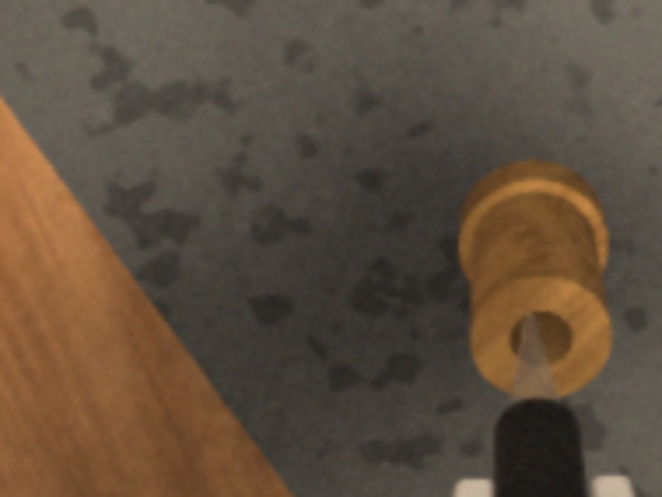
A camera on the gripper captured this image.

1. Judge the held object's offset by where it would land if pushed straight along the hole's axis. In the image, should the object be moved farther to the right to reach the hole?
Yes
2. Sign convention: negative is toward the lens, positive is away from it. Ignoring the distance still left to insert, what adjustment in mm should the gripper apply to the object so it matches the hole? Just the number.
3.7
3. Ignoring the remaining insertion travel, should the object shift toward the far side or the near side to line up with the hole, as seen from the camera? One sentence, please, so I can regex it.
It should shift toward the far side.
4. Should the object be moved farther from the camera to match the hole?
Yes
